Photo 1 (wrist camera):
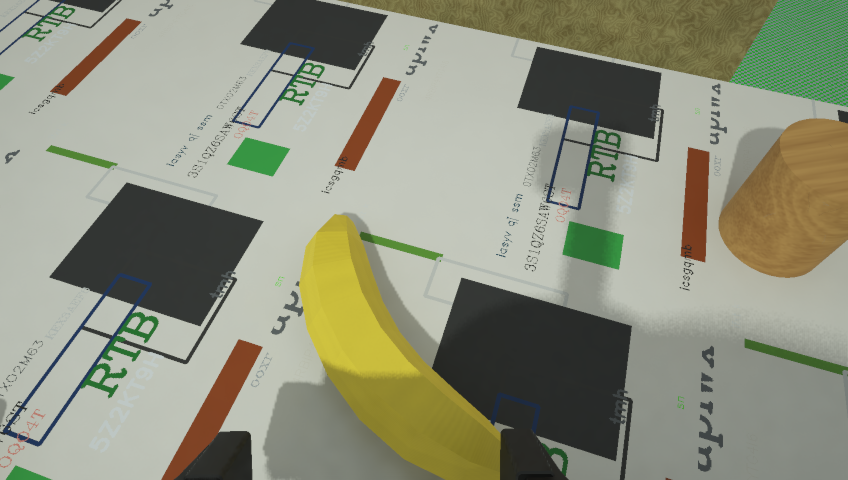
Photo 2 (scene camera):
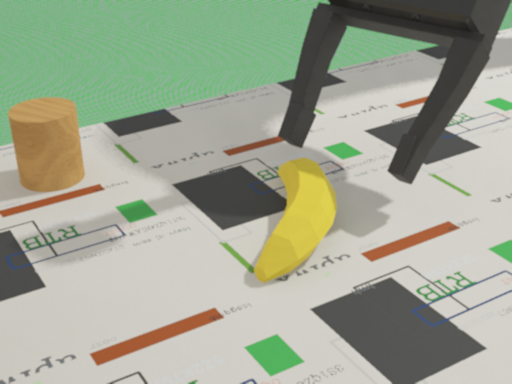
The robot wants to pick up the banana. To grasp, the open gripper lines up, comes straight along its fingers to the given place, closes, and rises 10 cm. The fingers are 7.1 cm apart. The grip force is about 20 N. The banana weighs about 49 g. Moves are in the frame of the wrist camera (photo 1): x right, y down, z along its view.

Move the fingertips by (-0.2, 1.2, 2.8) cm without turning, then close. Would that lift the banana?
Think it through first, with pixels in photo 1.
Open fingertips: (272, 464) and (482, 462)
Their height above the table: -0.4 cm
Way in: a finger hits the banana at (492, 469).
Answer: No.
